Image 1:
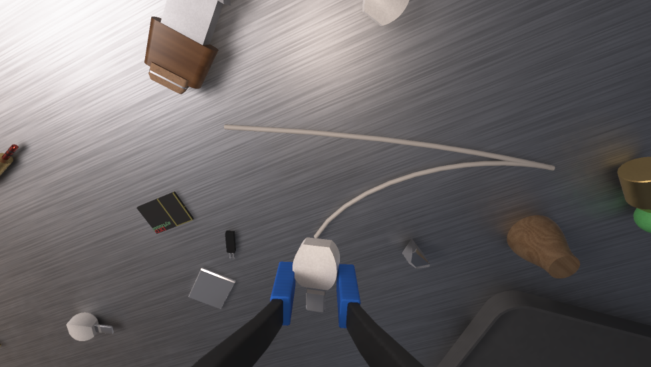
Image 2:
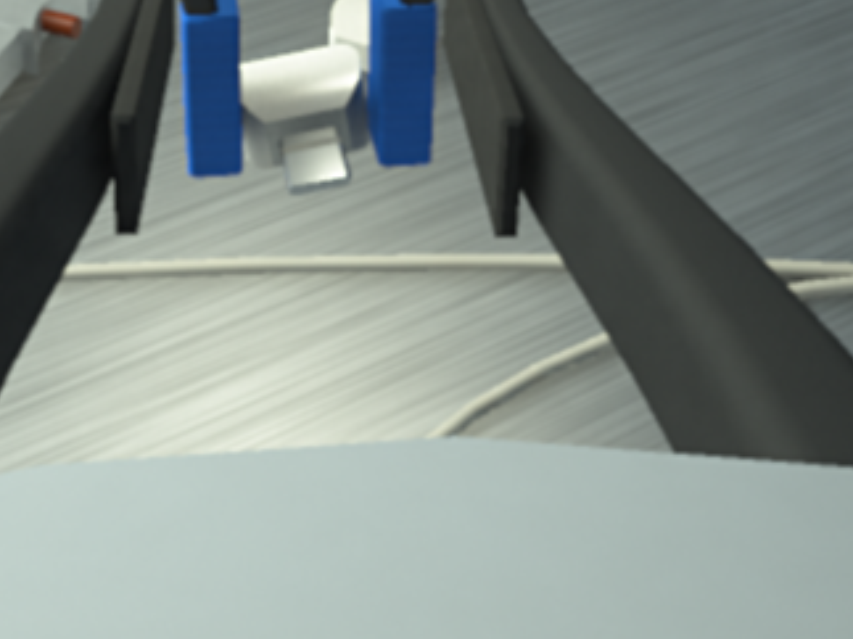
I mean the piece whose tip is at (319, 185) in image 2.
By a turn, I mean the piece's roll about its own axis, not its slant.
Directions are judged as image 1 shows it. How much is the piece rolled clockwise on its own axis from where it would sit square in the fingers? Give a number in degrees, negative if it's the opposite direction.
9.5

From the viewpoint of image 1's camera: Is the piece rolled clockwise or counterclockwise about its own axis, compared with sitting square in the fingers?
Clockwise

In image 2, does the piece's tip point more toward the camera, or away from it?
Toward

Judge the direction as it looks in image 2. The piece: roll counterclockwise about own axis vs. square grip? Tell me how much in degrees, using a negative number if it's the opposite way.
9.5

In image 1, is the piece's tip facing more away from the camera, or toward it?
Away
